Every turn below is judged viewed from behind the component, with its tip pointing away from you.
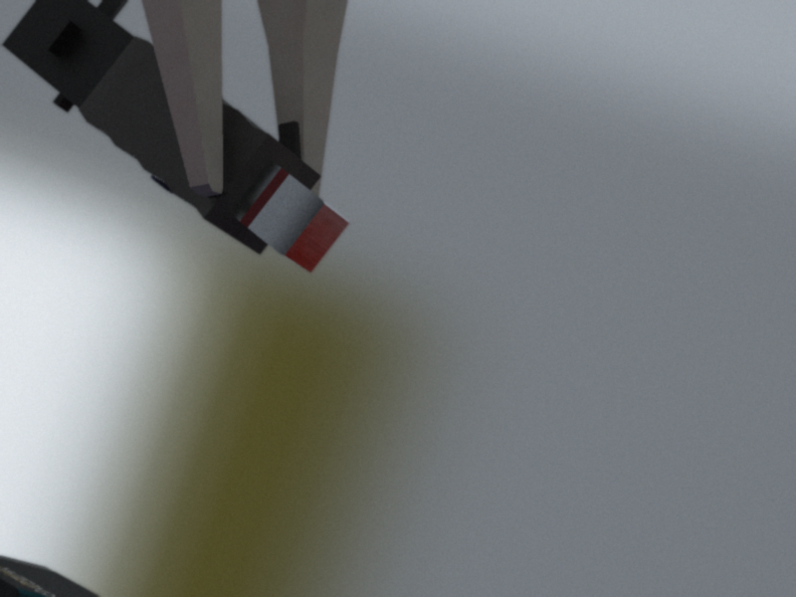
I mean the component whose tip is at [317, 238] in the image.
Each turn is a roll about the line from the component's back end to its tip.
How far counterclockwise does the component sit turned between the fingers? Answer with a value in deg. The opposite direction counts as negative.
11
